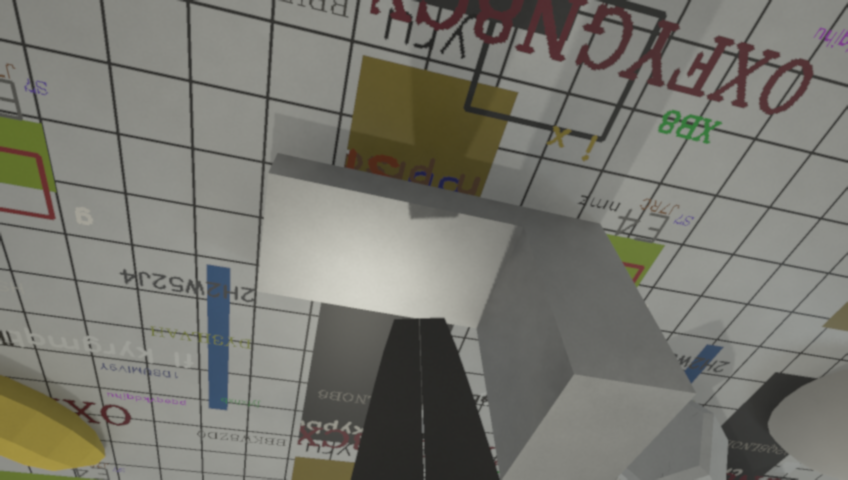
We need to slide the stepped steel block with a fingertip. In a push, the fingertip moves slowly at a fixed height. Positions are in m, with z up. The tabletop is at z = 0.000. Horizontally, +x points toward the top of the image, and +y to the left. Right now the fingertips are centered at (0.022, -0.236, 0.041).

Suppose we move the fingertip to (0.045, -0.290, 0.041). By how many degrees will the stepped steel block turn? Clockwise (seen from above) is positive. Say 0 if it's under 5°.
26
